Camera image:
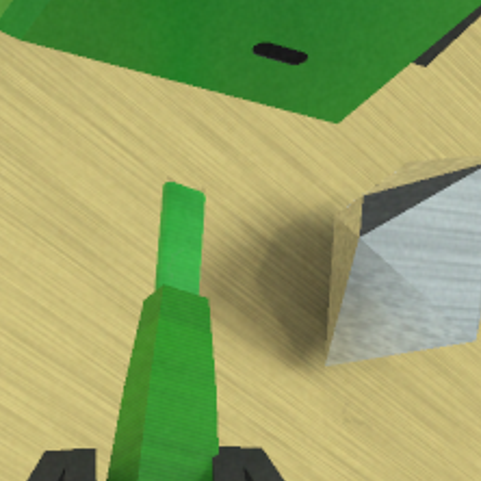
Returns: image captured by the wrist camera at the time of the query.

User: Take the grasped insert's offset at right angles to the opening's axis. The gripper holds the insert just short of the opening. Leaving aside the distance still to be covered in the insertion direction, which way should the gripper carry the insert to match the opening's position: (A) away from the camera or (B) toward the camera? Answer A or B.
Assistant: B
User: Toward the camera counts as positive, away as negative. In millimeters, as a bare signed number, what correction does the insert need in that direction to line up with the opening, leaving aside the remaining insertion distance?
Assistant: 14
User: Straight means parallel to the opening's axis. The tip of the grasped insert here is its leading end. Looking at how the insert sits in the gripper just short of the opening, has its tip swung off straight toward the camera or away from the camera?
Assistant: Its tip has swung 3° away from the camera.
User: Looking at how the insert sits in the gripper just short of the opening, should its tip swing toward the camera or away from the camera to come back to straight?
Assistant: Its tip should swing 3° toward the camera.
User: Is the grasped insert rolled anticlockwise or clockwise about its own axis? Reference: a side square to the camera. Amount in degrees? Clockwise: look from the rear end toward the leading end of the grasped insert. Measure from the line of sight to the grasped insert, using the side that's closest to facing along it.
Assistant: 27° clockwise
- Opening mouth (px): (280, 53)
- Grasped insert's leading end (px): (184, 189)
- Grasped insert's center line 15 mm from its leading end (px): (172, 356)
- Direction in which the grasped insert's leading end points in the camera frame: [0.07, -0.93, 0.35]
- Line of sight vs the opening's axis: 58°
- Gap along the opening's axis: 3 mm
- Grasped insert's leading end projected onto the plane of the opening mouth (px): (183, 154)
